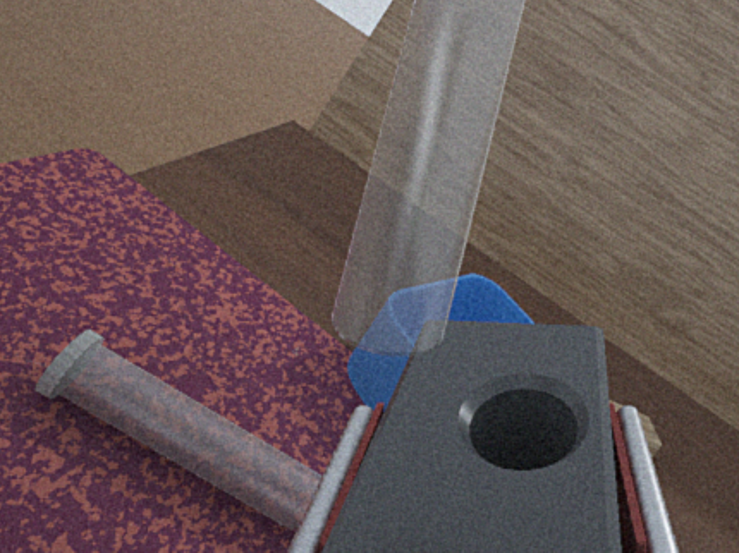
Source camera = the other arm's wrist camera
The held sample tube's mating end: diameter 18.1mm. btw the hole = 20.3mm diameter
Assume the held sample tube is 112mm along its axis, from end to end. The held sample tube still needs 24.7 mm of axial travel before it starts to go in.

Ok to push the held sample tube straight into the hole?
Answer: Not yet. Tilt the held sample tube's rear end 15 deg left and 9 deg to the near side, pivoting on its tip. Move the held sample tube 23.1 mm right and 9.6 mm to the far side. Then push it straight in.
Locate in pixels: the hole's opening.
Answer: (523, 416)
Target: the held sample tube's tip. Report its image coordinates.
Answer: (387, 330)
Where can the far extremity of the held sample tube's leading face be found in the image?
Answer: (390, 310)
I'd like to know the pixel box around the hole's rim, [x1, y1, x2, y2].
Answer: [468, 379, 577, 460]
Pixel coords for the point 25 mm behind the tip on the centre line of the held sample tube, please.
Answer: (425, 177)
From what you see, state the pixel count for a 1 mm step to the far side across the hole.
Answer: 4.0
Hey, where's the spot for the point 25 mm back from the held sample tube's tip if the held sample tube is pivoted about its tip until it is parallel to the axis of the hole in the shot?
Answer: (382, 179)
